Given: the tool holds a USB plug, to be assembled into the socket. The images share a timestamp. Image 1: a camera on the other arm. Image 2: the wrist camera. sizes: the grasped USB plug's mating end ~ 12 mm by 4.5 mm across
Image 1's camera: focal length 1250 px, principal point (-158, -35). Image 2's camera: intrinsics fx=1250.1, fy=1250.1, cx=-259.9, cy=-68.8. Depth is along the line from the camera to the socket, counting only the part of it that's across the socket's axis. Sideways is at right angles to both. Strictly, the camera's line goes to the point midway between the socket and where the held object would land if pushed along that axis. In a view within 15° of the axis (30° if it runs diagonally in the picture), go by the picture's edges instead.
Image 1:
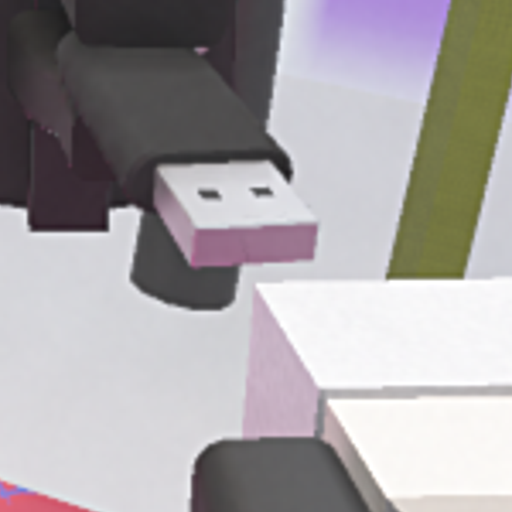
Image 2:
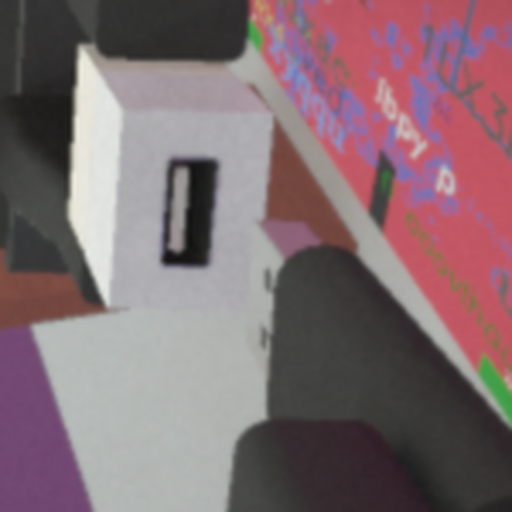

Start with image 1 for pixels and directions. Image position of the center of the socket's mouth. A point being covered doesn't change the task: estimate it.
(400, 373)

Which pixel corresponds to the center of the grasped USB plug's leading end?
(256, 244)

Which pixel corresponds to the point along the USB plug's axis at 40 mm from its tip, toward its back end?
(132, 70)

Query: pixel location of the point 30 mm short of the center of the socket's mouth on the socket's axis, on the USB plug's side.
(269, 195)

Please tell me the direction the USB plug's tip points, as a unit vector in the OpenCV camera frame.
[0.07, 0.33, -0.94]

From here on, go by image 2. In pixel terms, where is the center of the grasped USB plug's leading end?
(274, 282)

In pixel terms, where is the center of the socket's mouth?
(189, 213)

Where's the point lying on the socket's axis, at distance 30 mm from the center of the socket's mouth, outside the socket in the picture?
(285, 364)

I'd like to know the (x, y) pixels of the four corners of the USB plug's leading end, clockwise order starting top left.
(252, 218), (304, 221), (295, 346), (244, 342)

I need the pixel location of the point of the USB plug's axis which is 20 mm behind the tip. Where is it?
(350, 394)

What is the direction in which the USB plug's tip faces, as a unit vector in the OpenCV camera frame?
[0.13, -0.15, 0.98]

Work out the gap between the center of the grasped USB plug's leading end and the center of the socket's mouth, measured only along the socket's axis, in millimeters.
22 mm

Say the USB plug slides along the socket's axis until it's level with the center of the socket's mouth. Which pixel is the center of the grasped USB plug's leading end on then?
(203, 182)

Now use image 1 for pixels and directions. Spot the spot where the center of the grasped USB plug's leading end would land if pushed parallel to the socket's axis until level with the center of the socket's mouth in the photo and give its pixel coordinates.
(350, 388)

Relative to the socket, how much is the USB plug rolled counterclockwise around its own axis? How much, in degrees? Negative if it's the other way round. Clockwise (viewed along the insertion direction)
0

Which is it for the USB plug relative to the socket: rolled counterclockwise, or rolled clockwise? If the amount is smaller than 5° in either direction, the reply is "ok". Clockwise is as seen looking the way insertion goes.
ok

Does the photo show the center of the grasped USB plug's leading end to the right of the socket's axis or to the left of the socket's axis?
Left

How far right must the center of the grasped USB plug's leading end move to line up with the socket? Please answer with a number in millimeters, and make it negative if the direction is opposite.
4

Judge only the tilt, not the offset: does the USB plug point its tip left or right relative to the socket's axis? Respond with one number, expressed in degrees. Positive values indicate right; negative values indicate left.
1

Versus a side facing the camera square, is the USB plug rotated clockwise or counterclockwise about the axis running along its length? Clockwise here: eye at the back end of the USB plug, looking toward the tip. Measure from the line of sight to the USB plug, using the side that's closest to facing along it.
Counterclockwise

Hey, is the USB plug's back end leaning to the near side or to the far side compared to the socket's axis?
Near side

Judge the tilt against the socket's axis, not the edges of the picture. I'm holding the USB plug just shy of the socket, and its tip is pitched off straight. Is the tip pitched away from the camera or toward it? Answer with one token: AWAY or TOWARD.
AWAY

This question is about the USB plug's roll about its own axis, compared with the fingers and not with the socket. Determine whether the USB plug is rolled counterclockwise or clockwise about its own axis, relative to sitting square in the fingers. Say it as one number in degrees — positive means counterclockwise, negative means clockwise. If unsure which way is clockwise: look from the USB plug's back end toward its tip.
0

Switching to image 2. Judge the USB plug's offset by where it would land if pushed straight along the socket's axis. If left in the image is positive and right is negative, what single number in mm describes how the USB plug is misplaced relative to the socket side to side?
-1 mm

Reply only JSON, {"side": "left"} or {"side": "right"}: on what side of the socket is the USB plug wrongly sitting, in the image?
{"side": "right"}

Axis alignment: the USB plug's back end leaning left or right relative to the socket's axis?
Left
